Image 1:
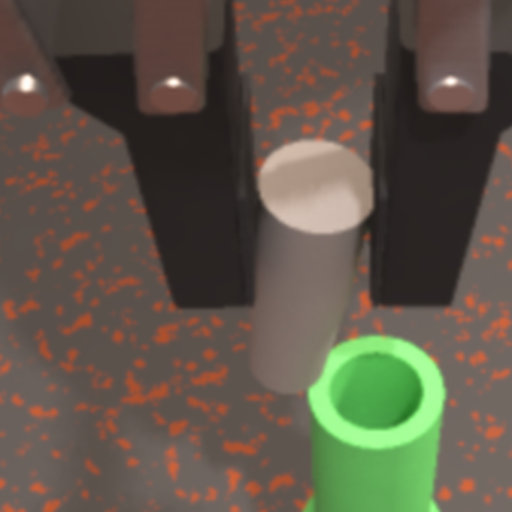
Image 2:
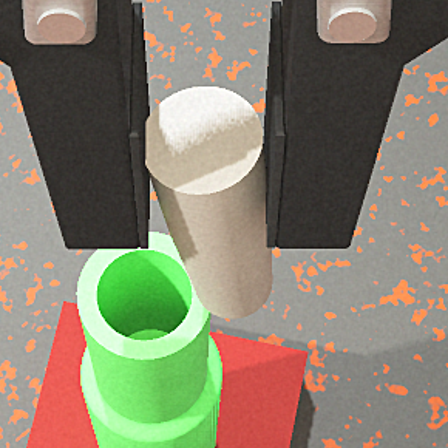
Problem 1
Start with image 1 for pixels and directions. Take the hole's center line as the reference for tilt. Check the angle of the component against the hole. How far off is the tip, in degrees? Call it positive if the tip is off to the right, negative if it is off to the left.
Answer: -7°
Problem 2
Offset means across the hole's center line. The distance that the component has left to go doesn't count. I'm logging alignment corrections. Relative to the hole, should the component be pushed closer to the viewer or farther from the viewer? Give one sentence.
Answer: It should be pushed closer to the viewer.
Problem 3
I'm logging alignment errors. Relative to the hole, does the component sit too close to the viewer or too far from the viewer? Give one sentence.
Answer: It sits too far from the viewer.
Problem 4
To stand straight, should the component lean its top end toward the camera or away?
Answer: away
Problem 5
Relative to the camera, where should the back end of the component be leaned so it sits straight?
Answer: Away from the camera
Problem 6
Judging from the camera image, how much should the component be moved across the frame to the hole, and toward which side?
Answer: 14.0 mm toward the right
